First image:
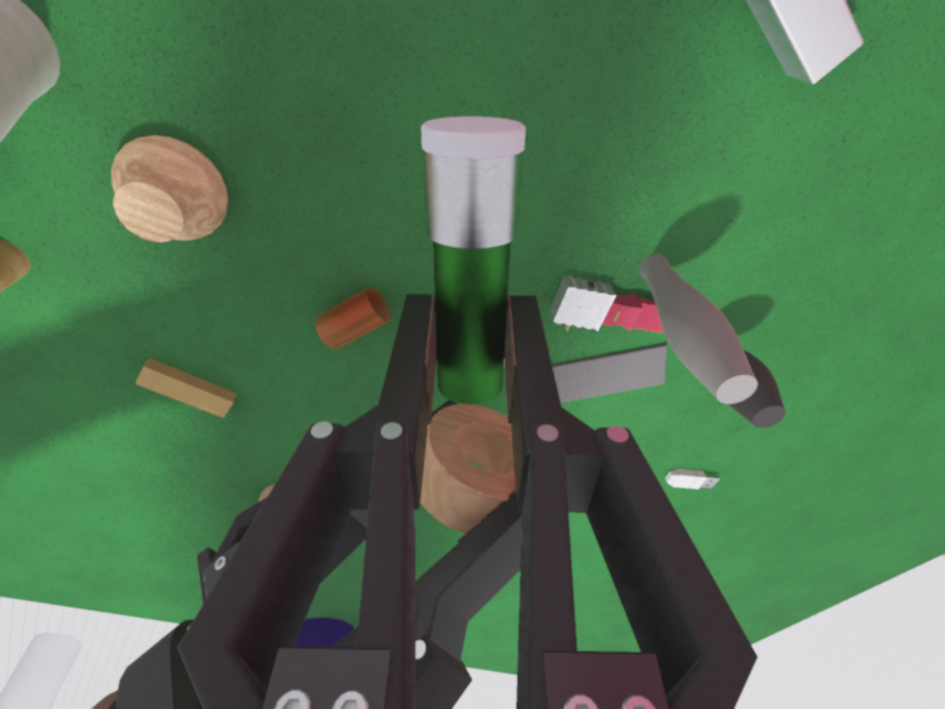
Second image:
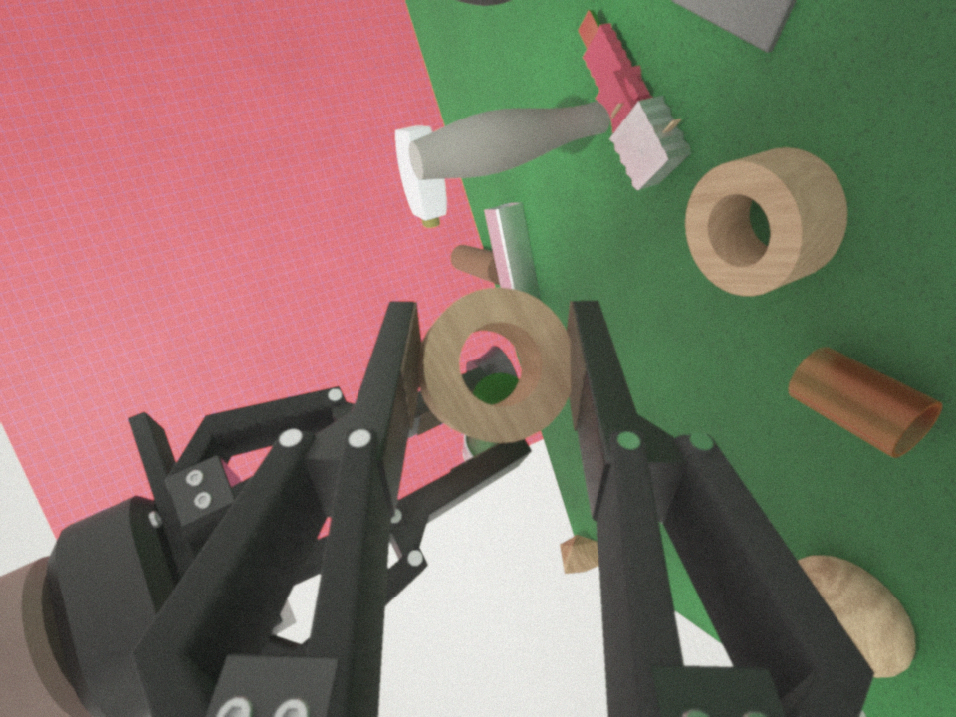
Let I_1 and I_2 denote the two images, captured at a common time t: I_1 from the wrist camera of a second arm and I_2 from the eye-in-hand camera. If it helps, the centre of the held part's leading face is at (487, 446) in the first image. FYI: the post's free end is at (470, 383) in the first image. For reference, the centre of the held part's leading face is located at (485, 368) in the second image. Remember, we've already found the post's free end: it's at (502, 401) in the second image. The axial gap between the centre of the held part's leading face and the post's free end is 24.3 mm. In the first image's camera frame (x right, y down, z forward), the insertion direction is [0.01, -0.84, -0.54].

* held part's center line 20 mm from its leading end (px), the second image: (501, 364)
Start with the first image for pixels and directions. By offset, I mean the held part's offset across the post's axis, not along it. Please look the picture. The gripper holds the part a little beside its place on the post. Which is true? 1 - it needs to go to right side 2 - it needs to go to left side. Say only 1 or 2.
2
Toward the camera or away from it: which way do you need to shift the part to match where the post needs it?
Away
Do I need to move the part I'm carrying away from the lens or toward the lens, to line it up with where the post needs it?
I need to move it away from the lens.
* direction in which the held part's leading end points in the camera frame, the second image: [-0.21, 0.09, 0.97]
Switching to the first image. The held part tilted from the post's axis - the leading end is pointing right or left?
right
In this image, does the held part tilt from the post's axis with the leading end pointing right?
yes
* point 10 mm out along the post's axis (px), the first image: (469, 406)
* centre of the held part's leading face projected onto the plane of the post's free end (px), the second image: (481, 392)
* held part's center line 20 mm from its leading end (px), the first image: (467, 483)
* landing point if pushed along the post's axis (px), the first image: (489, 393)
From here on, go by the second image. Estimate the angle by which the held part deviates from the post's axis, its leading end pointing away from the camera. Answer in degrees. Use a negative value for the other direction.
16
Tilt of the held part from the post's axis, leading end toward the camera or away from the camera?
away
